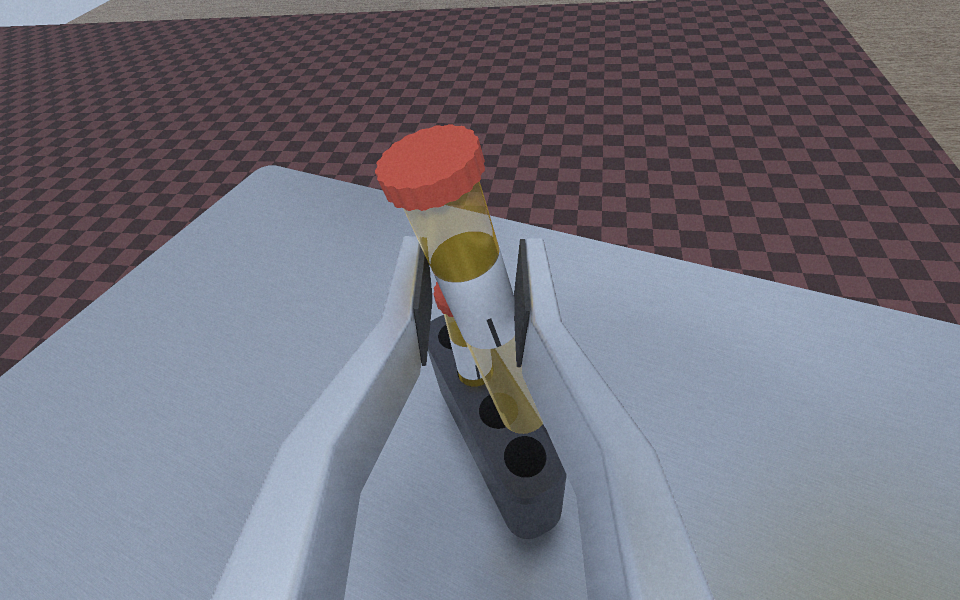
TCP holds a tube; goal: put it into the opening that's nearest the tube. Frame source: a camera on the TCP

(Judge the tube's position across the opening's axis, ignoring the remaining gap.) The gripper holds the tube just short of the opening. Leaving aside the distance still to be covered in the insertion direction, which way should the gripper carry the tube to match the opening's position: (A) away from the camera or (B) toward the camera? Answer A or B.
B
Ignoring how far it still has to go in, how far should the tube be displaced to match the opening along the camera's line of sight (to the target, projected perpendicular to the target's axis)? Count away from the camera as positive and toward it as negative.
-0.8 mm
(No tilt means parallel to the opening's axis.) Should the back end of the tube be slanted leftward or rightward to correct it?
It should be slanted rightward.
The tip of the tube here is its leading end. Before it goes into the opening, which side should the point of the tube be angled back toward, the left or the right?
It should be angled back toward the left.
